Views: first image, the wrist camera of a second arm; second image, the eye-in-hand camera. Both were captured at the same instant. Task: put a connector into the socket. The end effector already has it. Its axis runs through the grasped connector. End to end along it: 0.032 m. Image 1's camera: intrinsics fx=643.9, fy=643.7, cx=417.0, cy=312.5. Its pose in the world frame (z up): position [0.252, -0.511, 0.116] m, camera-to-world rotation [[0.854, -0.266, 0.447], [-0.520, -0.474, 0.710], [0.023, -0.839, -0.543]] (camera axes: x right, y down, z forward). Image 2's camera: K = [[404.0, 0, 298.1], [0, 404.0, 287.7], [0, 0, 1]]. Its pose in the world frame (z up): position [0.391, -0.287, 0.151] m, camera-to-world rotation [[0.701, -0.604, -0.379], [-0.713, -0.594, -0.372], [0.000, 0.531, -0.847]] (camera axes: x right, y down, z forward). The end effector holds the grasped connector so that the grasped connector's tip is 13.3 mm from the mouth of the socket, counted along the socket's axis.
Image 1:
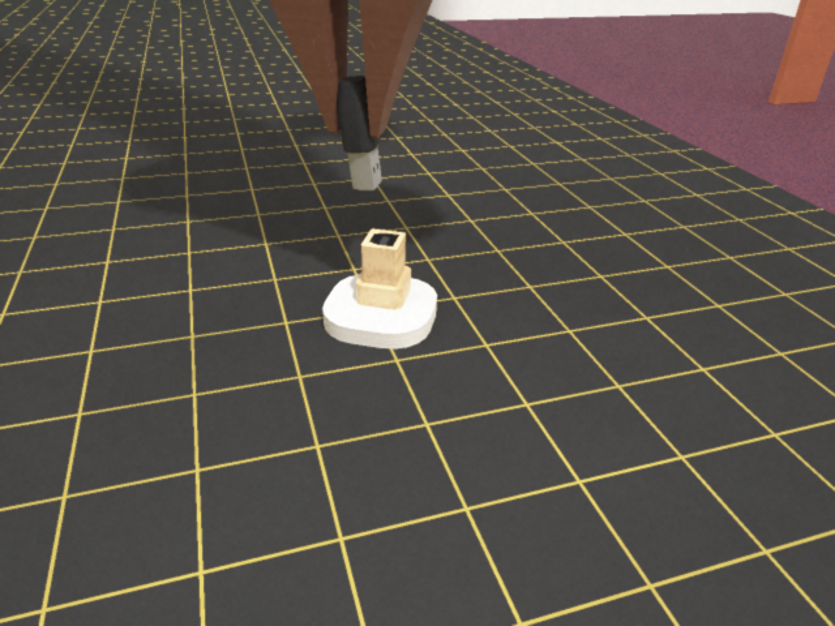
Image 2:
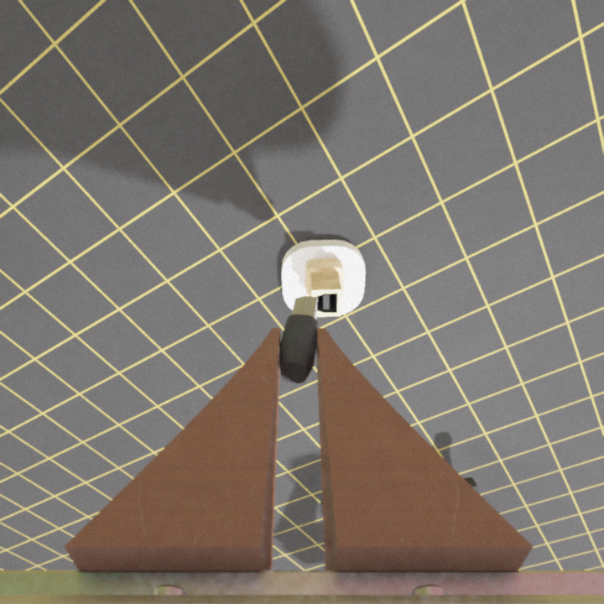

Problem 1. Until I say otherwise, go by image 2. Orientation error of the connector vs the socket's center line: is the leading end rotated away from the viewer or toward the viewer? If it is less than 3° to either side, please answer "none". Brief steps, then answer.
If it were straight, the connector would be seen about 35° from end-on
It's seen about 35° from end-on
Its rear end leans 35 - 35 = 0°
Final answer: none
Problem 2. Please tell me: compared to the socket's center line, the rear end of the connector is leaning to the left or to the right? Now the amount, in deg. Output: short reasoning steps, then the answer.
Leading end at (306, 305)
30 mm back along its center line: (294, 367)
If it were straight, that would be at (308, 368)
The difference has a component of 13.3 px to the left
At about 3.7 px/mm, that's 13.3 / 3.7 = 3.6 mm
Its rear end leans asin(3.6 / 30) = 7° that way, so its leading end points to the right
Final answer: 7° left
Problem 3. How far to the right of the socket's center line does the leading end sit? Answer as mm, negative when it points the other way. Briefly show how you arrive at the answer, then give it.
Leading end at (306, 305), socket at (326, 303)
Gap along the axis ≈ 13.3 mm
Pushed straight in, it lands at (305, 284)
Its miss has a component of 19.5 px to the left
Scale that way ≈ 2.73 px/mm
Offset = 19.5 / 2.73 = 7.1 mm
Final answer: -7.1
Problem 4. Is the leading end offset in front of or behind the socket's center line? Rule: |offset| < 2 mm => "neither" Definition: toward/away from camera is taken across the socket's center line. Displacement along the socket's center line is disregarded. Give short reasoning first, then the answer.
Image 2: leading end at (306, 305), socket at (326, 303)
Image 1: leading end at (367, 185), socket at (383, 239)
Let g be the gap along the axis, d the offset away from image 2's camera, and s the offset to the right in image 2
s ≈ -7.1 mm
In image 2 it looks 0.1 mm out along the axis: 0.57 g + 0.82 d + 0.03 s = 0.1
In image 1 it looks 16.4 mm out along the axis: 0.9 g - 0.43 d - 0.09 s = 16.4
Solving: g = 13.3 mm, d = -8.9 mm
Final answer: in front
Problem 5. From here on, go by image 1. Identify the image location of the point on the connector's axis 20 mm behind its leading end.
(358, 121)
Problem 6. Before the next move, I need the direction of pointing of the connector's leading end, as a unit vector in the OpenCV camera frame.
[0.09, 0.85, 0.51]
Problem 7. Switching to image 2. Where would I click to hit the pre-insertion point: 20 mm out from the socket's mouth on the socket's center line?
(330, 337)
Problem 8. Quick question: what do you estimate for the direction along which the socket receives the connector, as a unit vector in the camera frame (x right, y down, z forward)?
[0.00, -0.53, 0.85]
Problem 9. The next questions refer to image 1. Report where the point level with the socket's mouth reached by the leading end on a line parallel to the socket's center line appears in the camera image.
(367, 225)
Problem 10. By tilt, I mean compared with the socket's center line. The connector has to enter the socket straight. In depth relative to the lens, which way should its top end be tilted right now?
Toward the lens
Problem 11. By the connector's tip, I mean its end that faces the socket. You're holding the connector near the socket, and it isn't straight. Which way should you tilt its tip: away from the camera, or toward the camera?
away
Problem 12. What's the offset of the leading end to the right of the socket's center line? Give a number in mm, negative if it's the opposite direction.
-5.0
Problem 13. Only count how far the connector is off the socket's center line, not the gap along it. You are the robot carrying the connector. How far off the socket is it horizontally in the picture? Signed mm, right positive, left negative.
-5.0 mm
